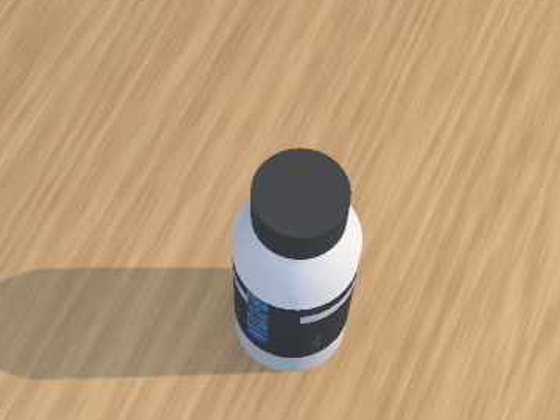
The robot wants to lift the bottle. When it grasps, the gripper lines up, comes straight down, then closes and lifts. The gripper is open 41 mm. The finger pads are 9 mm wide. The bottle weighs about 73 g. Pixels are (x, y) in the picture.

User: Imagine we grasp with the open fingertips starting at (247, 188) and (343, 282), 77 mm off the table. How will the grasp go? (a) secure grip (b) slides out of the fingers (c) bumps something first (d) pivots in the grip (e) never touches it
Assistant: a
